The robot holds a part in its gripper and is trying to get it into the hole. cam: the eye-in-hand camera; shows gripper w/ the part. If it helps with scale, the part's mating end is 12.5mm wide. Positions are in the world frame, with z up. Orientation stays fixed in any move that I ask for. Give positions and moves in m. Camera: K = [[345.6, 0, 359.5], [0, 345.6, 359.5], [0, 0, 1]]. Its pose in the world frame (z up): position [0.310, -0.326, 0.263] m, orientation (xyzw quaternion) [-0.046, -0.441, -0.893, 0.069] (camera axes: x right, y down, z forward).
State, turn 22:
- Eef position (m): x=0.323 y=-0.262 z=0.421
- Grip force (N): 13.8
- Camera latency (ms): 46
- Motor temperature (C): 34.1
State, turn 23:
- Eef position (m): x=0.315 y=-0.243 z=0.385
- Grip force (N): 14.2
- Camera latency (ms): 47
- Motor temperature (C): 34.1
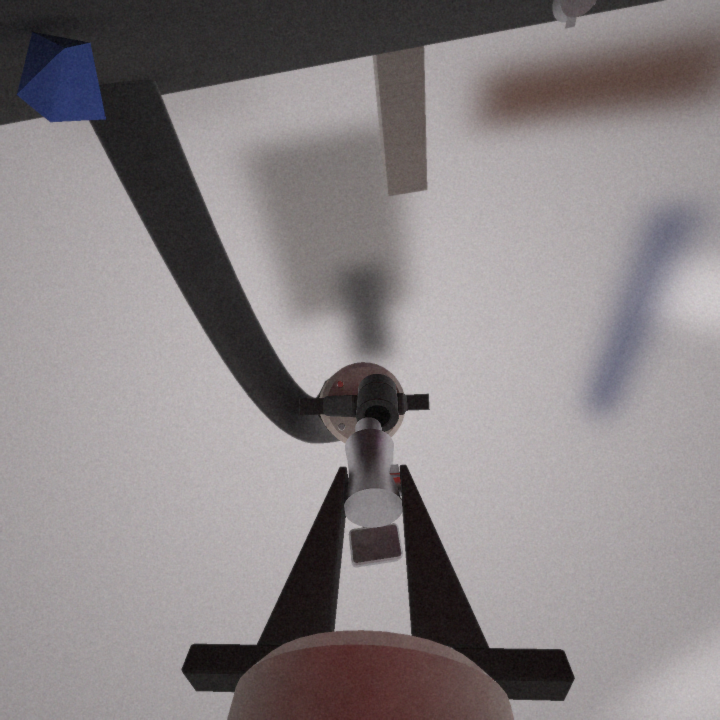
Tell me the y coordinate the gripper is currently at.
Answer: -0.243
